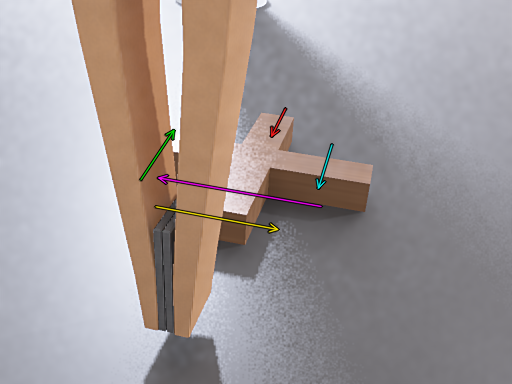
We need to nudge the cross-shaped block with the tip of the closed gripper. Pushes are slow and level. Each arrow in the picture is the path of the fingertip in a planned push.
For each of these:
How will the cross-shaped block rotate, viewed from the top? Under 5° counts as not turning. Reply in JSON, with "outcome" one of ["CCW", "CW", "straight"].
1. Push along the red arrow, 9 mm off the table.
{"outcome": "straight"}
